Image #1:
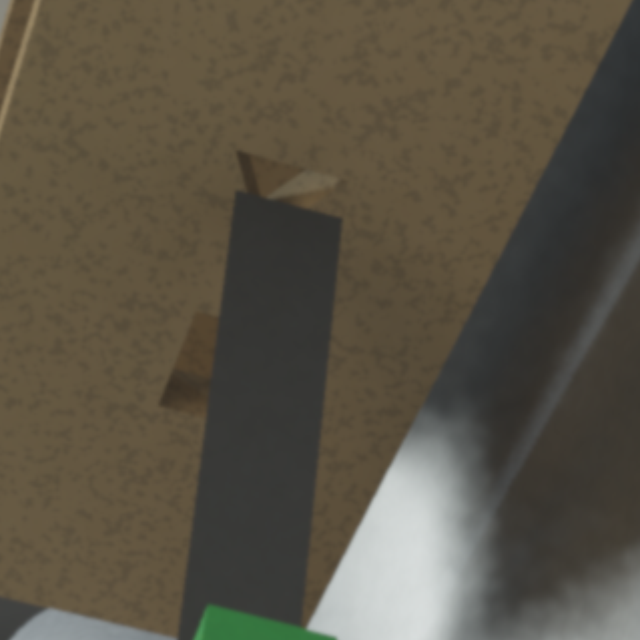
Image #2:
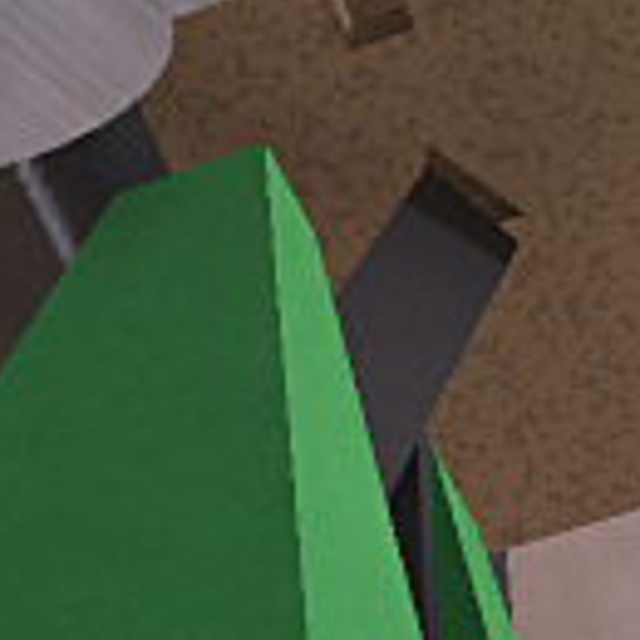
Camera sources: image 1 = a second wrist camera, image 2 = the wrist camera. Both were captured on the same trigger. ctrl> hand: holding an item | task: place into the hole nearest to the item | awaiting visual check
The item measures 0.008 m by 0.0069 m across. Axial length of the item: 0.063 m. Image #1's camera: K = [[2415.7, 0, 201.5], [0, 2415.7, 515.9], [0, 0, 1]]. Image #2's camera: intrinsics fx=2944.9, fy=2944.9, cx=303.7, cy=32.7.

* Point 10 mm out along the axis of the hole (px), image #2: (448, 276)

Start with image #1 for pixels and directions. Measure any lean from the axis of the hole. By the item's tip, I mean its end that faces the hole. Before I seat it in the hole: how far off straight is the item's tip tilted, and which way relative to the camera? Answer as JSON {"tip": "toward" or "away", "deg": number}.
{"tip": "toward", "deg": 15}

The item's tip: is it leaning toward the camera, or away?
toward
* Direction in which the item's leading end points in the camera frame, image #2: [0.20, -0.18, 0.96]
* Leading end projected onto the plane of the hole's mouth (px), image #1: (280, 191)
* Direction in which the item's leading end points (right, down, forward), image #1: [0.11, -0.86, 0.49]

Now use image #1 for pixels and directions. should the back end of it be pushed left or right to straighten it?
right

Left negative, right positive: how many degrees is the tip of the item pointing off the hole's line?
4°
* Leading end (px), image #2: (452, 228)
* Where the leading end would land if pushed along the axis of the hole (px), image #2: (454, 203)
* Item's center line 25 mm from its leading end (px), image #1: (243, 527)
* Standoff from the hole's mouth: 3.5 mm
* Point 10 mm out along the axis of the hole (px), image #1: (276, 280)
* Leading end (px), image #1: (279, 221)
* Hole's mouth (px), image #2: (454, 203)
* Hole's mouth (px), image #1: (280, 191)
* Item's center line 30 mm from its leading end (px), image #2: (371, 358)

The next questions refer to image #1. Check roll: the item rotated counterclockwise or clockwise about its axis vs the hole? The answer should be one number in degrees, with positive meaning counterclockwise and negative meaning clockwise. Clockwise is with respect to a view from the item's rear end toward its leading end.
0

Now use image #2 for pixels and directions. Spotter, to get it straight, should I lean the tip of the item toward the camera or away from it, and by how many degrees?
Toward the camera, 13°
